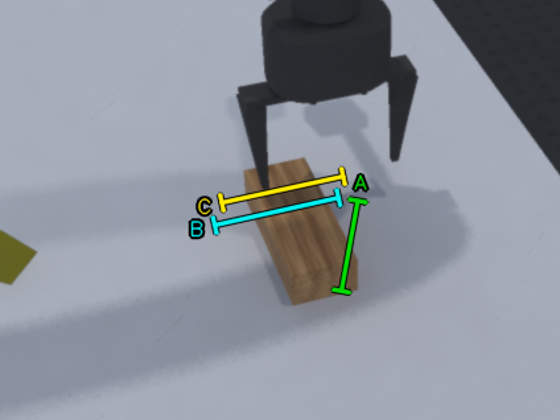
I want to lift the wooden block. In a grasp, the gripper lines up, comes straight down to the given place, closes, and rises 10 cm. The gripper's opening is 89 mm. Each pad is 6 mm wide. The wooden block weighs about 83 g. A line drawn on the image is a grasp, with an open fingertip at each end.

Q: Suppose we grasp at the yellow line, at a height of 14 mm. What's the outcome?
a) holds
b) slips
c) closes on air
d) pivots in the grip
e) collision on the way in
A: a
